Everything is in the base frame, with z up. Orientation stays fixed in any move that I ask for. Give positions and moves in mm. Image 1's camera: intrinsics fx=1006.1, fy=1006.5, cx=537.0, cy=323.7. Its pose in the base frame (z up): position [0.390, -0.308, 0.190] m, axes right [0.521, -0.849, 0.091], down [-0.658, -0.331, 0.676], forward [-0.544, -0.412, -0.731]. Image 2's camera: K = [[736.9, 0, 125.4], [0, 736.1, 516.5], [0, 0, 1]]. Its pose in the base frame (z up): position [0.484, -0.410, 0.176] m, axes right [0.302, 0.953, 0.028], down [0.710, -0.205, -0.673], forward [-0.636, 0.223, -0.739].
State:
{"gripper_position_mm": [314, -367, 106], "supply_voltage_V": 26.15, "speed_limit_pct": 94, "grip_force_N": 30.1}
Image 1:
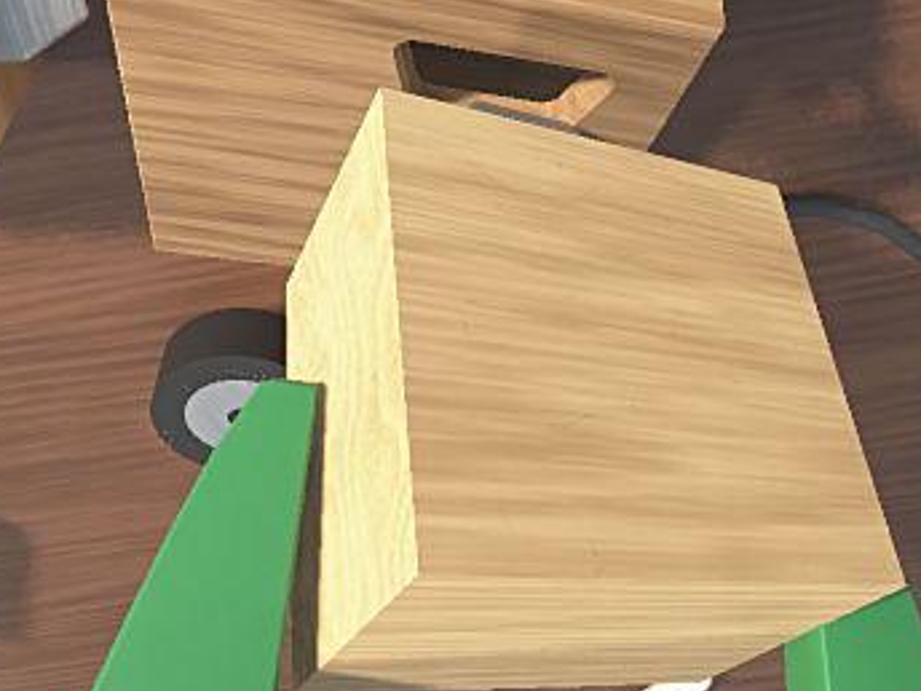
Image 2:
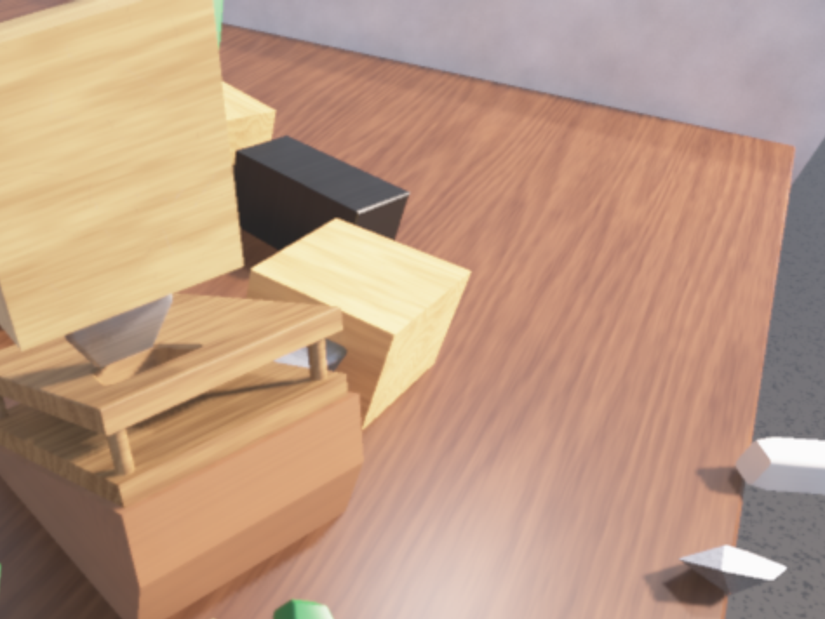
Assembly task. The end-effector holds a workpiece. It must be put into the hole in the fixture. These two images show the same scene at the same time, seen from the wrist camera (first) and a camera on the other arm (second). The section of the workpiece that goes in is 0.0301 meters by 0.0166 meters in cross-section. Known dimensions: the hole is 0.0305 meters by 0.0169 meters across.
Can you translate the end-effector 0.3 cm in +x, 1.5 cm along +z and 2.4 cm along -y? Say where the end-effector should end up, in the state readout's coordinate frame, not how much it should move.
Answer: [317, -391, 121]
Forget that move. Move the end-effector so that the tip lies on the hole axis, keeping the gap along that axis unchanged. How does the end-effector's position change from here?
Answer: [3, 4, 2]
